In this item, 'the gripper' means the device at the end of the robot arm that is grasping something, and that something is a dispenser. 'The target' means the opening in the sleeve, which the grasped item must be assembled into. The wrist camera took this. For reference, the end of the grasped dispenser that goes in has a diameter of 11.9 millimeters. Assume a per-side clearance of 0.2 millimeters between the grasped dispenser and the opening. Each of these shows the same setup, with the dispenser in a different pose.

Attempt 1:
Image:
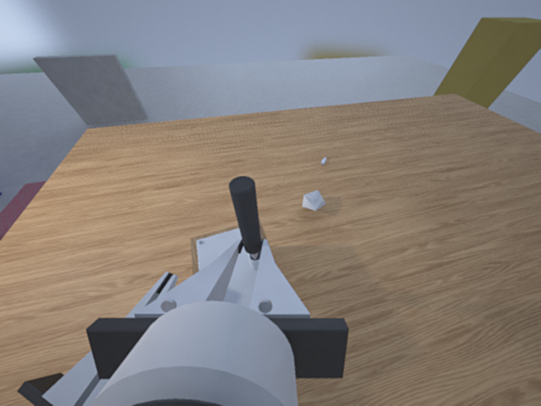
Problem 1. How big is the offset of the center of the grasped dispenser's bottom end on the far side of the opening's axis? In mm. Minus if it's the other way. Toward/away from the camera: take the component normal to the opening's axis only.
-3.8
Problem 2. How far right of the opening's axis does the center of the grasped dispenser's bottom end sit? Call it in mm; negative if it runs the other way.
-0.9
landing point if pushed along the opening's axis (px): x=255, y=258

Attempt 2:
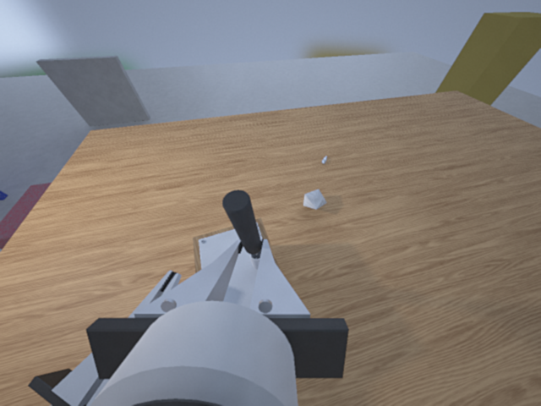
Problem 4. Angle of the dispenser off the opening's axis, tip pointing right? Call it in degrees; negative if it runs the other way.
3
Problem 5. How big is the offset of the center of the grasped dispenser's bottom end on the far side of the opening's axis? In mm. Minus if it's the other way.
-1.4
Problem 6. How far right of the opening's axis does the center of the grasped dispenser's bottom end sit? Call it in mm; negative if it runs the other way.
-0.4
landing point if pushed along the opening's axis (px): x=256, y=254

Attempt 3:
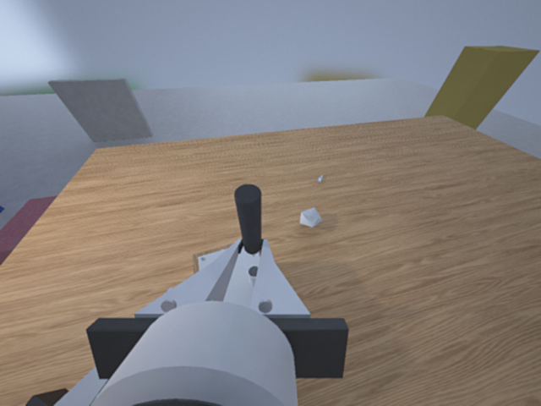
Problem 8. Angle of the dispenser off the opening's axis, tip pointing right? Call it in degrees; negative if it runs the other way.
-1
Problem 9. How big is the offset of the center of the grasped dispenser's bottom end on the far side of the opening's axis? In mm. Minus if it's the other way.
5.8
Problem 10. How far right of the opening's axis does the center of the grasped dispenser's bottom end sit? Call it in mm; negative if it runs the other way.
2.1
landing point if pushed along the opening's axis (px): x=255, y=265

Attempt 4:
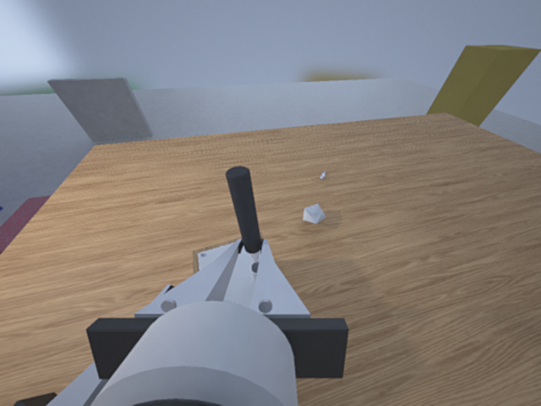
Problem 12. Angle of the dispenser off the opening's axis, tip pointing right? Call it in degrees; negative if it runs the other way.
2
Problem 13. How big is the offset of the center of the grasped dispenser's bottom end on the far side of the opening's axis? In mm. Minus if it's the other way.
0.0
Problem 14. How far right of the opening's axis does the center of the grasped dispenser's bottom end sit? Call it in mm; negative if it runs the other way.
0.0
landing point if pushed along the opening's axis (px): x=257, y=267

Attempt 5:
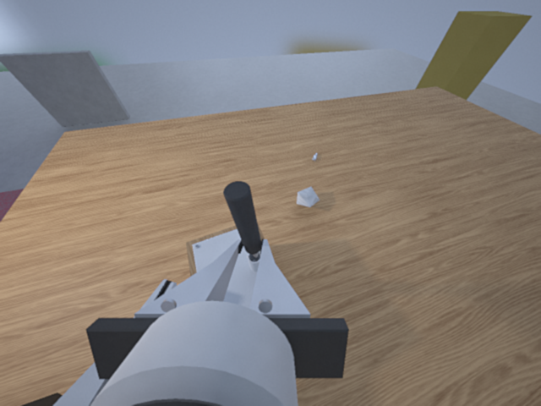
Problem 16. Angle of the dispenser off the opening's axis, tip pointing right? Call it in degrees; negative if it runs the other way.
3
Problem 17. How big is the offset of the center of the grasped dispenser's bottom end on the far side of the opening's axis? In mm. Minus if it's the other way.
-0.9
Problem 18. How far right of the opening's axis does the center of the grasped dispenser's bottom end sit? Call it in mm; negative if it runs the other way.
1.6
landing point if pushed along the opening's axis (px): x=256, y=256

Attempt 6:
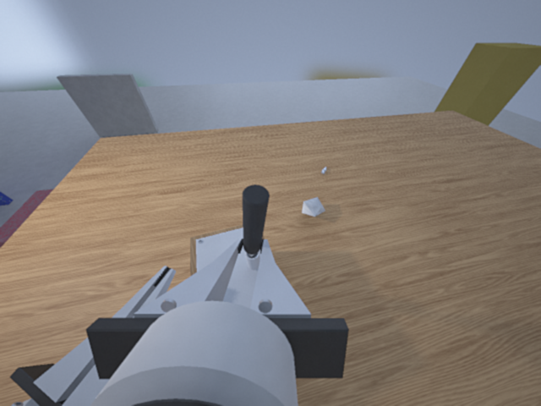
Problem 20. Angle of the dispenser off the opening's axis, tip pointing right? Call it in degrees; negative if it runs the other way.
-5
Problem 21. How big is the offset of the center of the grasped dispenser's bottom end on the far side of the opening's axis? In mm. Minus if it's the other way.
-4.2
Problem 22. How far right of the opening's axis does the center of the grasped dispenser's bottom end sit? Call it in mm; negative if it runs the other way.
-1.3
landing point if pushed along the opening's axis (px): x=251, y=256

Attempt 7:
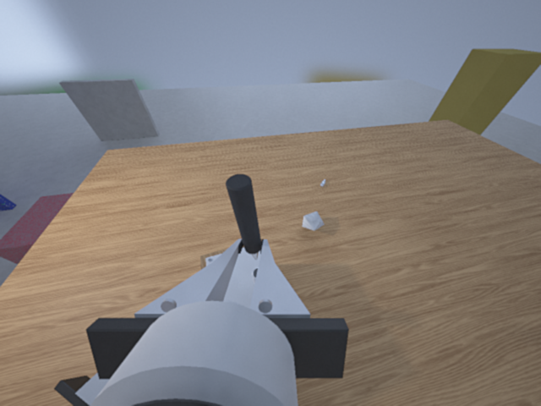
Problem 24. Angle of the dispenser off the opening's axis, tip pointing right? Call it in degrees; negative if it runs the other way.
2
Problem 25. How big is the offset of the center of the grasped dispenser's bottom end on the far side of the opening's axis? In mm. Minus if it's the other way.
-1.9
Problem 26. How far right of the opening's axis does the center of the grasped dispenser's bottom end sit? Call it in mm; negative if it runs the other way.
-0.3
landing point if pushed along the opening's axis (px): x=258, y=274

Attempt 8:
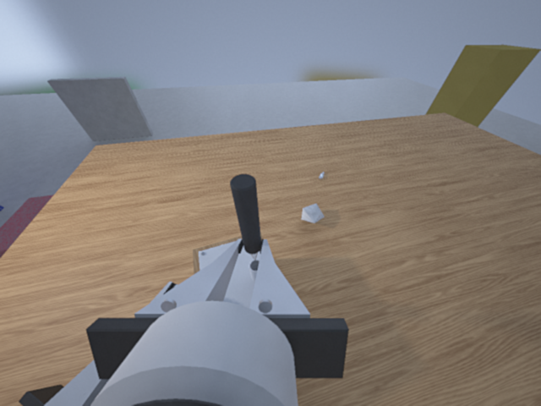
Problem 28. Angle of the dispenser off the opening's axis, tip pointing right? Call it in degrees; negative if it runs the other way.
0
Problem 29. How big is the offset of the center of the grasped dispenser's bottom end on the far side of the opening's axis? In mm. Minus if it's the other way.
0.0
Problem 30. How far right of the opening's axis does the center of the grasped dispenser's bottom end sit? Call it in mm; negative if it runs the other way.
0.0
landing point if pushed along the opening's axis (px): x=255, y=265
